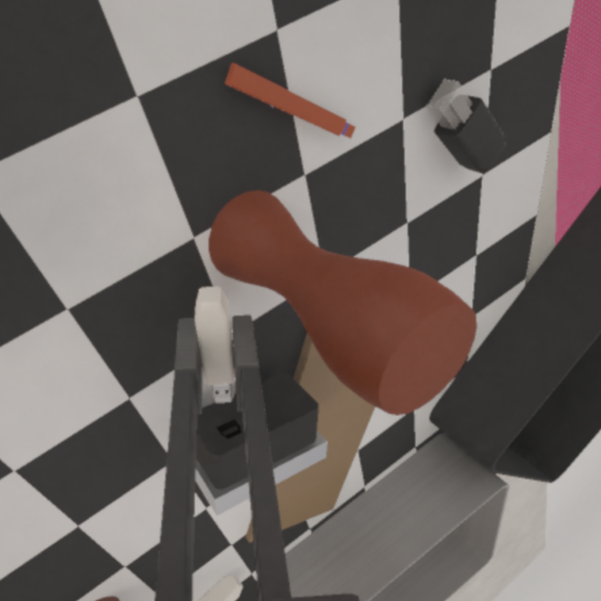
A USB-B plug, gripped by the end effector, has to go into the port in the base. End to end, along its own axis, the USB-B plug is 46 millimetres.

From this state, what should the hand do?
Tilt the USB-B plug's back end 2.0 degrees right and 2.8 degrees away from the camera, pivoting on its tip. Turn it 28.6 degrees counterclockwise, as seen from its back end. Shift the USB-B plug 2 mm right and 1 mm away from the camera. Then push it straight in.
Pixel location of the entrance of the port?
(230, 429)
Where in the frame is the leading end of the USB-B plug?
(223, 395)
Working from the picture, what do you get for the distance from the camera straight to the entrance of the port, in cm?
19.4 cm
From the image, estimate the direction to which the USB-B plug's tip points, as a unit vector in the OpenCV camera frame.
[0.07, 0.78, 0.62]
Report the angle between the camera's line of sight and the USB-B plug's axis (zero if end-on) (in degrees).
43.1 degrees
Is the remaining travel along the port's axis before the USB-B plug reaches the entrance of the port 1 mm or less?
no
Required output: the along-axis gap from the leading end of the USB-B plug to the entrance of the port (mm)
20 mm
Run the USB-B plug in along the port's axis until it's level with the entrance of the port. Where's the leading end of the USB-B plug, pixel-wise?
(226, 431)
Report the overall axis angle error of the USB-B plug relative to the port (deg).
3.5 degrees
